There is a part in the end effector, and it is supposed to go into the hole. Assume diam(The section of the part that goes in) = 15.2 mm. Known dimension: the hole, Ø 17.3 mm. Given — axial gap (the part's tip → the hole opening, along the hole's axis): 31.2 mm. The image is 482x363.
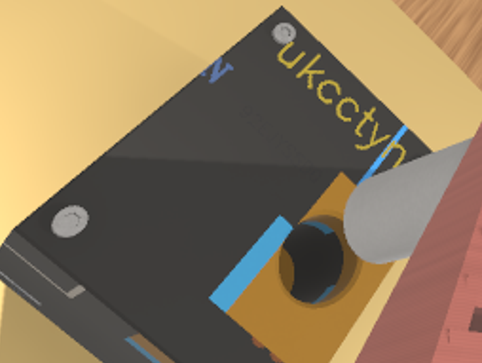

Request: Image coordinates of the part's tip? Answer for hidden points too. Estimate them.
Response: (379, 218)

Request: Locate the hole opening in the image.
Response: (321, 257)

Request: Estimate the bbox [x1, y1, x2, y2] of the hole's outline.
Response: [280, 214, 359, 303]

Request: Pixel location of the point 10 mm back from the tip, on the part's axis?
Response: (408, 209)

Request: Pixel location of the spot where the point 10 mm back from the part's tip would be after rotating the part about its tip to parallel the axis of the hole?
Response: (405, 208)

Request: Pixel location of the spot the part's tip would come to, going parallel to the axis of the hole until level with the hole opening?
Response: (311, 245)

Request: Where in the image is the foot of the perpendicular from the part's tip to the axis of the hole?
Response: (390, 232)

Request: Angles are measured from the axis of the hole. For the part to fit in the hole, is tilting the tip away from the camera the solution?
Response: Yes

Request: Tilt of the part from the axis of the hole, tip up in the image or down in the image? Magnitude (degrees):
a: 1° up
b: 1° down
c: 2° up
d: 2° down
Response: c

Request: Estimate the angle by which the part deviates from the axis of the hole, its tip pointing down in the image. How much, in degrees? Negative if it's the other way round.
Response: -2

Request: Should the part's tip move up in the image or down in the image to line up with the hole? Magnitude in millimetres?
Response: 2.9 mm down

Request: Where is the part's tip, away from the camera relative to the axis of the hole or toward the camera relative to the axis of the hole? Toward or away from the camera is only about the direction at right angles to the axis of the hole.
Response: toward

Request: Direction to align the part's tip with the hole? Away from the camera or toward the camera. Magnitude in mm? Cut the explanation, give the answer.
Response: 1.5 mm away
